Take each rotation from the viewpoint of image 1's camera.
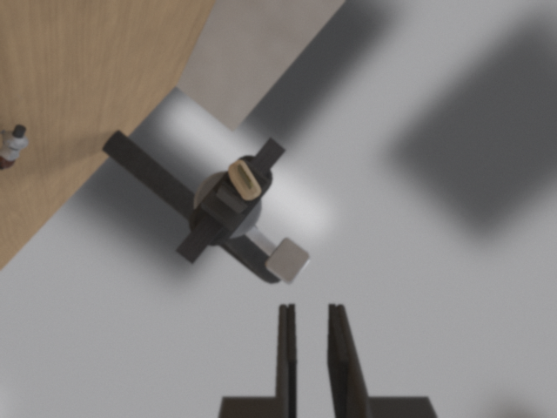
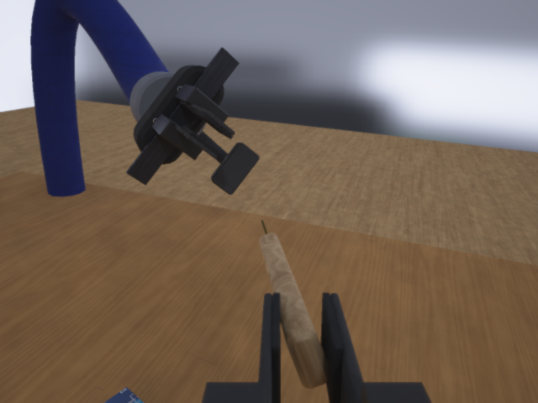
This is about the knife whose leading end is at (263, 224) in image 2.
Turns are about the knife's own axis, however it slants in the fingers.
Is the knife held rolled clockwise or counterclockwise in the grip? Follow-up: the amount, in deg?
clockwise, 19 degrees
